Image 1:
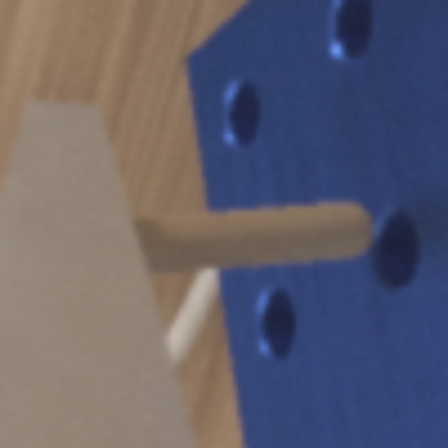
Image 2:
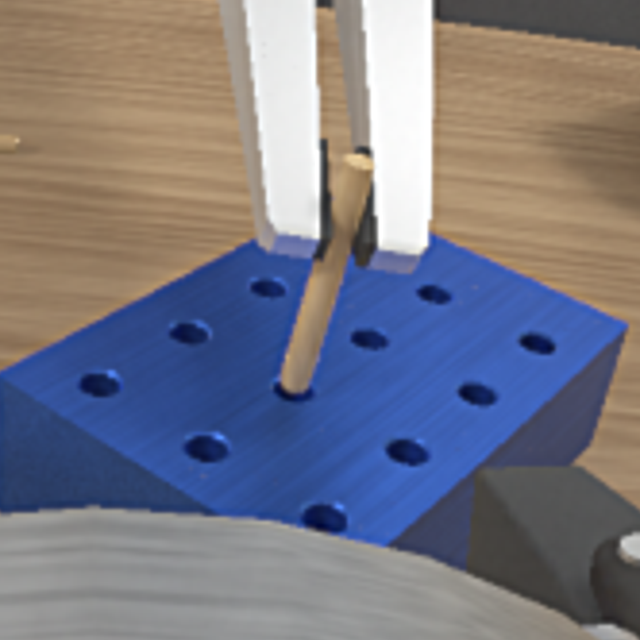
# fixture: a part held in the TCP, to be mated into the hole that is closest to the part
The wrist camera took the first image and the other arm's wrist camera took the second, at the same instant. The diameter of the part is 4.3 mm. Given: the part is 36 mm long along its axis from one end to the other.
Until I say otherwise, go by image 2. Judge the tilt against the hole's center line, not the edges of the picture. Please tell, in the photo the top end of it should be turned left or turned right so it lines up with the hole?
left
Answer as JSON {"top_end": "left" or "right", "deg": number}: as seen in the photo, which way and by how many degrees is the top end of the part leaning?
{"top_end": "right", "deg": 6.4}
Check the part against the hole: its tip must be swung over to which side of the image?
Right
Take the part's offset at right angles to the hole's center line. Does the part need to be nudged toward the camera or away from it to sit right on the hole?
Away from it
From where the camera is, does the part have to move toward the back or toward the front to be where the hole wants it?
back
